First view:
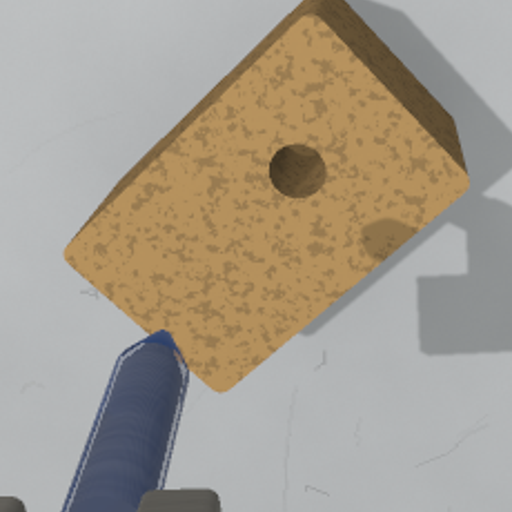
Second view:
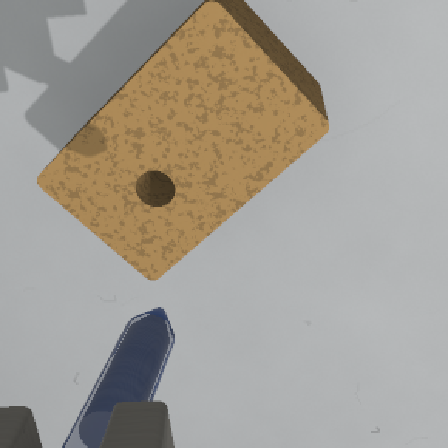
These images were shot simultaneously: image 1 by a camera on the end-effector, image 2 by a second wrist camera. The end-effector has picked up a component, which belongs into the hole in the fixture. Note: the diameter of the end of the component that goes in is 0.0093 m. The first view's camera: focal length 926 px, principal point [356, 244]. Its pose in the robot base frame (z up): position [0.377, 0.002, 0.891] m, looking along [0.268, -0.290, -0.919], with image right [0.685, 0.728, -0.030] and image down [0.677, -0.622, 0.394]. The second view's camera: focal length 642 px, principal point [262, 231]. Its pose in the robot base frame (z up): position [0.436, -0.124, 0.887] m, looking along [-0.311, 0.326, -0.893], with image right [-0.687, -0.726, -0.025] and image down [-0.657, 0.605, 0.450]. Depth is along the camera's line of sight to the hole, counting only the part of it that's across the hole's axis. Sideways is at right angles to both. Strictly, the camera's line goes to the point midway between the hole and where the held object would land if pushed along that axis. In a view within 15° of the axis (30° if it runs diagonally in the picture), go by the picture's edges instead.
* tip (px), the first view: [162, 337]
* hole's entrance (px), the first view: [297, 171]
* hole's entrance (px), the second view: [155, 189]
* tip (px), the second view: [159, 312]
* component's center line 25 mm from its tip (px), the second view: [124, 392]
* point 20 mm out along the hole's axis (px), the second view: [141, 219]
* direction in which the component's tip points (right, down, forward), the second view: [0.08, -0.39, 0.92]
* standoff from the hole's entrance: 64.3 mm
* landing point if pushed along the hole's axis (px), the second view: [198, 184]
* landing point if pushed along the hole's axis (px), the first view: [235, 178]

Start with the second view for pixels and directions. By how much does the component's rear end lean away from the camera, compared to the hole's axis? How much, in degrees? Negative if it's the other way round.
-2

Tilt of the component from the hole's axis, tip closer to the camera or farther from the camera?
farther

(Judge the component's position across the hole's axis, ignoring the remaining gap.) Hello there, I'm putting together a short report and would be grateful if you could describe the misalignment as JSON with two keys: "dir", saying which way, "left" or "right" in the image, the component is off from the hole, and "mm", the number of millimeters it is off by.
{"dir": "right", "mm": 10.8}

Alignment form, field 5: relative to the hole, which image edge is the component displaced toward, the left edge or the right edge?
Right edge

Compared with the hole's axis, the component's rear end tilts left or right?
left

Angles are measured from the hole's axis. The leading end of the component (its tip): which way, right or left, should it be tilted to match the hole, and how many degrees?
Left, 4°

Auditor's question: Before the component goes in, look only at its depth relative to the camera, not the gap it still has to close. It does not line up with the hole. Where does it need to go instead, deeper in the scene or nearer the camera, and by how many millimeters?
Deeper in the scene, 6.0 mm
